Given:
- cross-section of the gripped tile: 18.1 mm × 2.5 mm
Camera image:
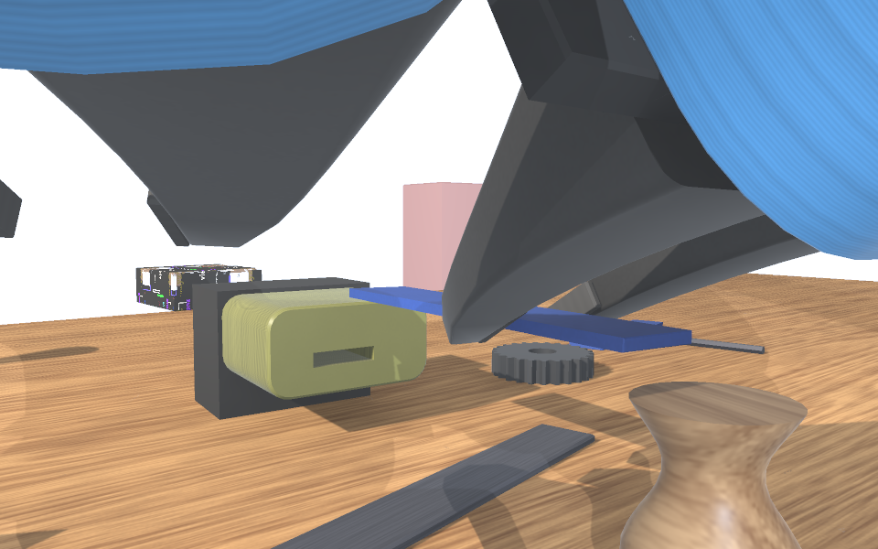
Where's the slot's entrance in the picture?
(344, 356)
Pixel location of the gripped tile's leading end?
(377, 291)
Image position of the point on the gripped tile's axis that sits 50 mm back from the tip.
(486, 310)
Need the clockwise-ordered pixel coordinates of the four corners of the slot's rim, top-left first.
(313, 352), (374, 345), (374, 360), (313, 367)
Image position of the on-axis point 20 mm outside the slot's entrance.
(377, 368)
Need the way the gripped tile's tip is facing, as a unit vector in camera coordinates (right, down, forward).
[-0.56, -0.05, 0.83]
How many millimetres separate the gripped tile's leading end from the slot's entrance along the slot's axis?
10 mm
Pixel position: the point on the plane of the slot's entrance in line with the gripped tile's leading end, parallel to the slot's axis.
(361, 288)
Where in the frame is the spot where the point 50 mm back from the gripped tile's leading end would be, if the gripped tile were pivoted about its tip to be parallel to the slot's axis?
(486, 310)
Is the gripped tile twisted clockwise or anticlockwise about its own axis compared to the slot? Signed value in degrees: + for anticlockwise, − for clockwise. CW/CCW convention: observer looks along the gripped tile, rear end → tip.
-1
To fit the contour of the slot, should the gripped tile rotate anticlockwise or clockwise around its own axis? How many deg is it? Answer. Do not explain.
anticlockwise, 1 degree
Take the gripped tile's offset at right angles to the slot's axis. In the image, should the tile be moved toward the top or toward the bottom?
Bottom
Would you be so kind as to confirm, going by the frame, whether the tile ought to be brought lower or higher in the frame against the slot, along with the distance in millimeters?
Lower, 21 mm
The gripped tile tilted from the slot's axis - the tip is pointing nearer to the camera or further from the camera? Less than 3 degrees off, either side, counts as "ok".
ok
